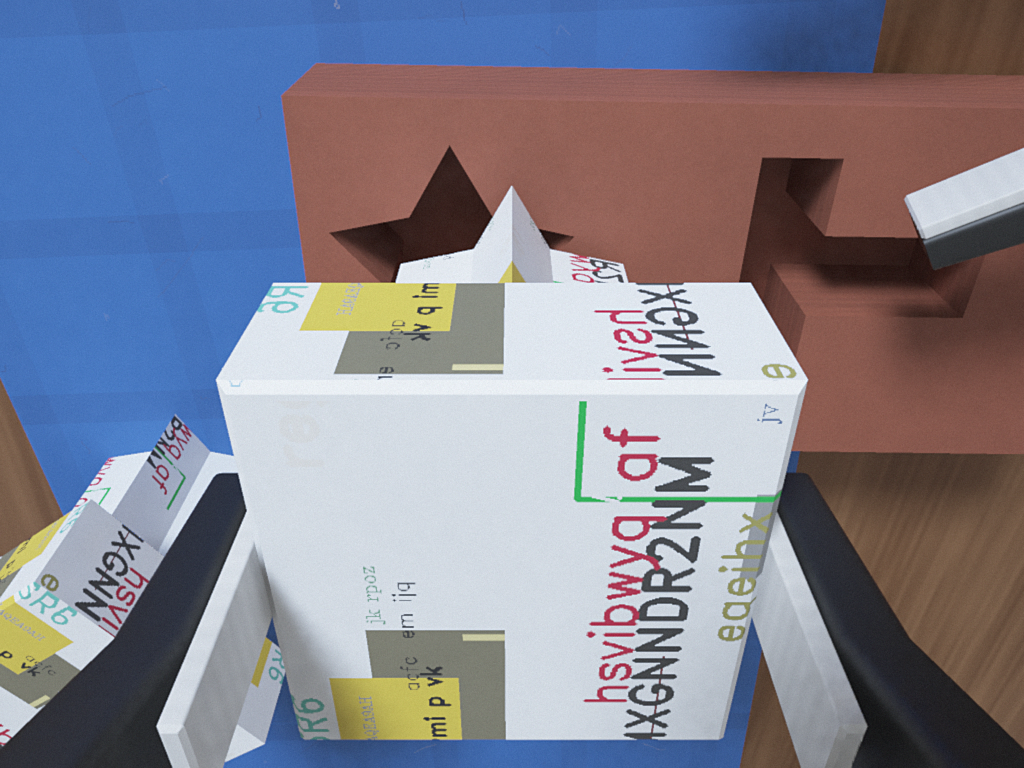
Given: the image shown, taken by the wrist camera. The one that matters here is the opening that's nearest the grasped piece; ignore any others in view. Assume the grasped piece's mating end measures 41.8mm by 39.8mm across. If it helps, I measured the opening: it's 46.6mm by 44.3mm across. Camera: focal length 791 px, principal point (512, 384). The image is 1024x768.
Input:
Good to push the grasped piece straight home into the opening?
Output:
Not yet. Move the grasped piece 11.8 mm left and 2.7 mm to the near side. Then guide it straight in.
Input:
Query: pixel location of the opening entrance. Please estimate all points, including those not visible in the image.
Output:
(452, 271)
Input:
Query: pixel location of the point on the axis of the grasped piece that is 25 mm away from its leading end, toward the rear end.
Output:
(511, 363)
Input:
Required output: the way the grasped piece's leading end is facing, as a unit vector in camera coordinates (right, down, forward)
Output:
[0.00, -0.54, 0.84]
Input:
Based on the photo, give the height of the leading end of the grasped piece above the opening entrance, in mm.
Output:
3.6
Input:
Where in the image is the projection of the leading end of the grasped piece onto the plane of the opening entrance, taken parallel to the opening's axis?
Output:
(511, 288)
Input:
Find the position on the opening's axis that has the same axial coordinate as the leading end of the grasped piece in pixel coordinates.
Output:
(451, 279)
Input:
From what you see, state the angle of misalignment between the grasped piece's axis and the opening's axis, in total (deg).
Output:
0.0
